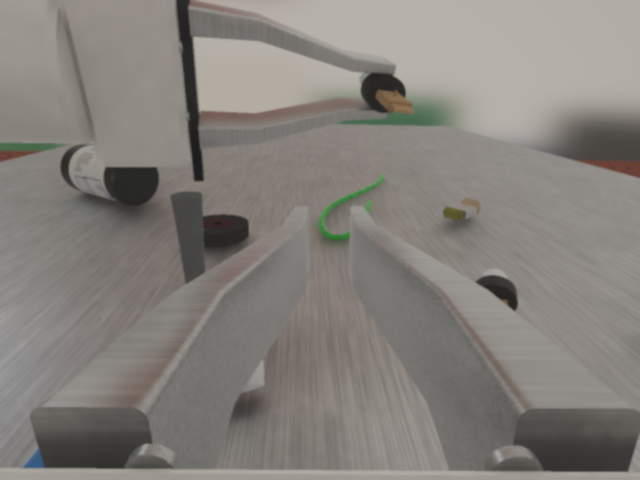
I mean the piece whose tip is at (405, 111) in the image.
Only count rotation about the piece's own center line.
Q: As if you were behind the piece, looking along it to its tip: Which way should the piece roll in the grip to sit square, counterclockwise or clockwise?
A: Clockwise
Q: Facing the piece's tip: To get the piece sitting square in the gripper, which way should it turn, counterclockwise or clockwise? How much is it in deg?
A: 5.0 deg counterclockwise
